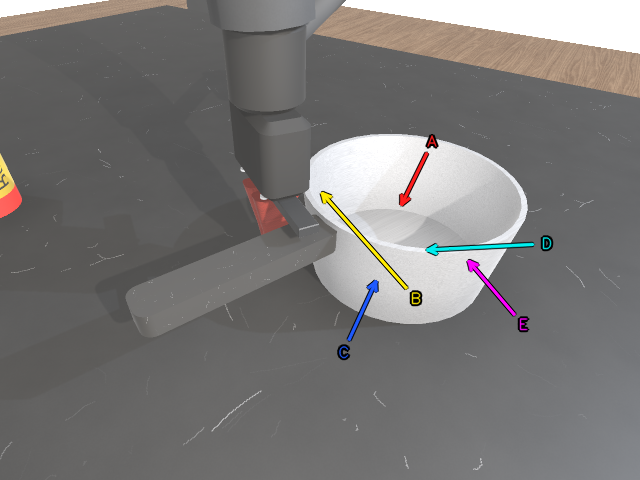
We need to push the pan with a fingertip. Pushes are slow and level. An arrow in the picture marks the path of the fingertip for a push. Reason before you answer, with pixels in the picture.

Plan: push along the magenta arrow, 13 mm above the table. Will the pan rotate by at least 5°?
Center of mass: [395, 234]
Path: [514, 314] to [469, 261]
Looking along the push, its line passes 47 mm right of the center of mass.
Pushing on the right turns it counterclockwise.
Answer: Yes.
